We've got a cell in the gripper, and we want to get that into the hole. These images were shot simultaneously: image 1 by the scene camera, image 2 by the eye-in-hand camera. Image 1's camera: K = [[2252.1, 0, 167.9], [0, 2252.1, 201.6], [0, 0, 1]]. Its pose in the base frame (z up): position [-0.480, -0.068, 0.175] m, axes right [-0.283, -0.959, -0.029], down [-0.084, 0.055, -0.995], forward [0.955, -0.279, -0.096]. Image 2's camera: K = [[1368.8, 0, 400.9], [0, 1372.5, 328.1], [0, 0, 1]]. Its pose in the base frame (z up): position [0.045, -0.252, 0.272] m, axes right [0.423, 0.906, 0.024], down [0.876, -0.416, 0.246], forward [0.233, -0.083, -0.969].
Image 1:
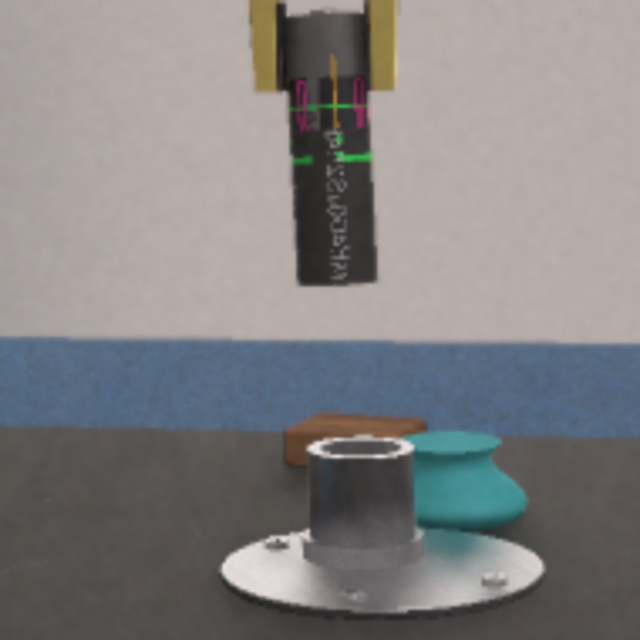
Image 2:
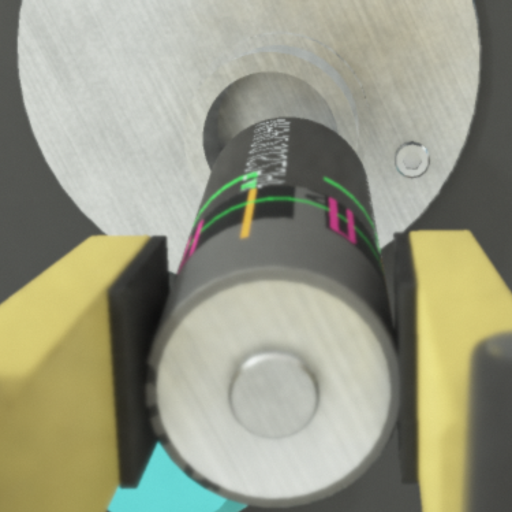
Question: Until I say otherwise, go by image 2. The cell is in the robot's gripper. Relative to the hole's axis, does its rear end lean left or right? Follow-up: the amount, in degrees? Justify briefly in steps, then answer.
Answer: Tip at [289, 197]
50 mm back along its center line: [280, 316]
If it were straight, that would be at [259, 278]
The difference has a component of 19.3 px right
At about 10.59 px/mm, that's 19.3 / 10.59 = 1.8 mm
Its rear end leans asin(1.8 / 50) = 2° that way, so its tip points left
Answer: 2° right

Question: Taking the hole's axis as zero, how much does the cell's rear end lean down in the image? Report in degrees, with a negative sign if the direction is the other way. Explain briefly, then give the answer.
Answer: Tip at [289, 197]
50 mm back along its center line: [280, 316]
If it were straight, that would be at [259, 278]
The difference has a component of 38.1 px down in the image
At about 10.33 px/mm, that's 38.1 / 10.33 = 3.7 mm
Its rear end leans asin(3.7 / 50) = 4° that way, so its tip points up in the image
Answer: 4

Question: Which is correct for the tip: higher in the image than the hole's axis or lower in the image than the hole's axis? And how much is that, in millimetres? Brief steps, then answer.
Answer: Tip at [289, 197], hole at [270, 140]
Gap along the axis ≈ 42.7 mm
Pushed straight in, it lands at [303, 156]
Its miss has a component of 15.9 px down in the image
Scale that way ≈ 6.29 px/mm
Offset = 15.9 / 6.29 = 2.5 mm
Answer: 2.5 mm lower

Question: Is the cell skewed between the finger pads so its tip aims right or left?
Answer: Left

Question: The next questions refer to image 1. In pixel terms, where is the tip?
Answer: [337, 283]

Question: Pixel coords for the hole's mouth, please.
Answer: [360, 447]

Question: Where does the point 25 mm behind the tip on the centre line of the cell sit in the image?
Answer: [332, 188]

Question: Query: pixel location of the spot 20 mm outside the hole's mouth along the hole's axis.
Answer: [359, 371]

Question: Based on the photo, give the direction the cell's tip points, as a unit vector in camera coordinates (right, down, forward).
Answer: [0.05, 1.00, 0.02]

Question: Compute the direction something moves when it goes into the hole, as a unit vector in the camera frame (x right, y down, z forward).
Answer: [0.03, 0.99, 0.10]

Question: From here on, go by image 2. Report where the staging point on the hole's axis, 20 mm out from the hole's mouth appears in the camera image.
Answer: [261, 156]

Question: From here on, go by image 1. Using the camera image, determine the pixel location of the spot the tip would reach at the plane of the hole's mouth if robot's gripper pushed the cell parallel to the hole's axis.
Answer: [341, 445]

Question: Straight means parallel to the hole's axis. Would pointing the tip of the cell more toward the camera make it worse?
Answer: Yes

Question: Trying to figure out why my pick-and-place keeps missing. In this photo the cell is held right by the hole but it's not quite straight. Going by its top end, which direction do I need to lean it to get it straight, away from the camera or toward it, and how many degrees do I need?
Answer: Toward the camera, 4°
